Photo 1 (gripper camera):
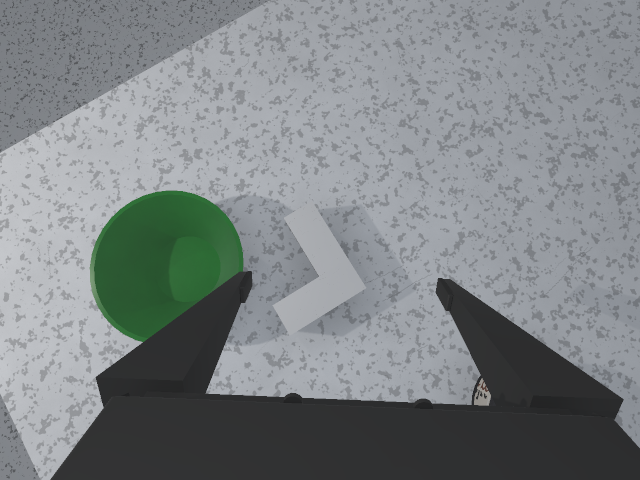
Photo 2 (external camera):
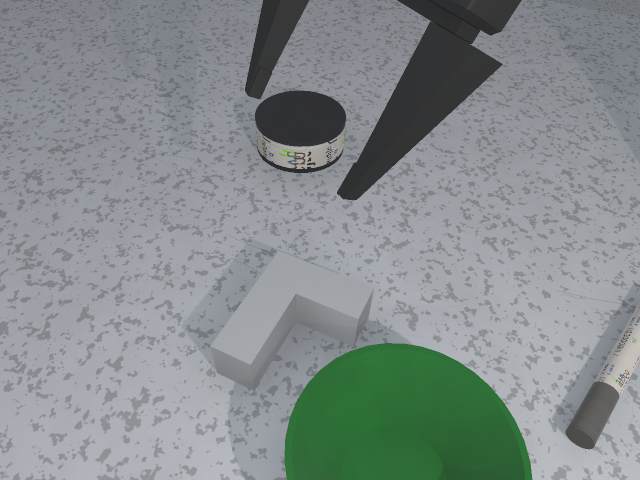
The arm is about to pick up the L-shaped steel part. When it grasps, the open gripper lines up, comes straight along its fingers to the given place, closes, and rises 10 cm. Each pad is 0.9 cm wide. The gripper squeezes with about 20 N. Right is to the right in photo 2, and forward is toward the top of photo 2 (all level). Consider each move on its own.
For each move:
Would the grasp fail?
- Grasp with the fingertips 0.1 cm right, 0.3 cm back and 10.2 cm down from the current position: Yes.
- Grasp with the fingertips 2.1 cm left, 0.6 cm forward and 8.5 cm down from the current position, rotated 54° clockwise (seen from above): Yes.
